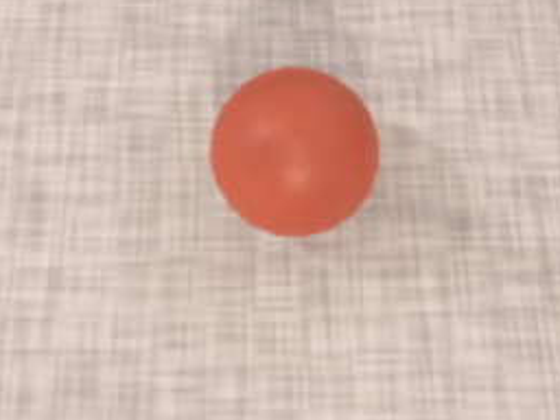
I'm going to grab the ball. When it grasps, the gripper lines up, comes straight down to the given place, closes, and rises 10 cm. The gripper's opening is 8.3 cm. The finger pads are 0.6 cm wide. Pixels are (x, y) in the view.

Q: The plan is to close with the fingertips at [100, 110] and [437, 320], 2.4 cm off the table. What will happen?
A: It slips out as the fingers close.
